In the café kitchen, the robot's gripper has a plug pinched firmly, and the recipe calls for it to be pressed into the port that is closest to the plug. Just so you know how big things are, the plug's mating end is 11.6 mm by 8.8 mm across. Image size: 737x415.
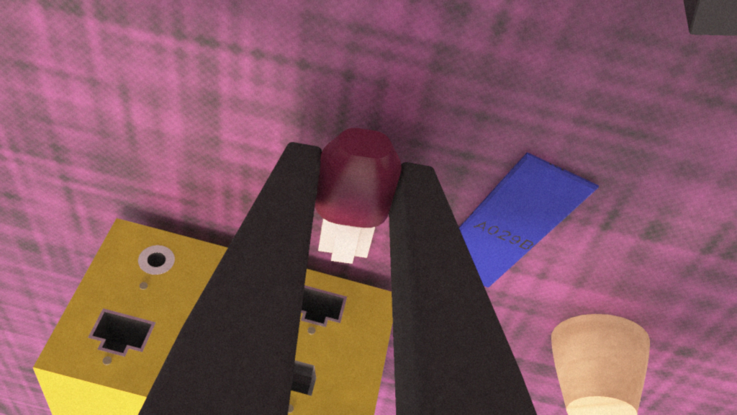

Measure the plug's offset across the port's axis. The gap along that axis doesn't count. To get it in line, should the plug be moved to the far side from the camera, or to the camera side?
To the camera side, 4 mm.
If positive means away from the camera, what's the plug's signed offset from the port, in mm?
+4 mm
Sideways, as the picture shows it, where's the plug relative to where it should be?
Too far right
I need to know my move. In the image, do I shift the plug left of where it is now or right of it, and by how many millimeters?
Left of it, 2 mm
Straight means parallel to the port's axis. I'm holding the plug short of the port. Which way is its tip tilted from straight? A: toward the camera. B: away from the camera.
B
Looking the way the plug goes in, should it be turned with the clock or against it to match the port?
With it
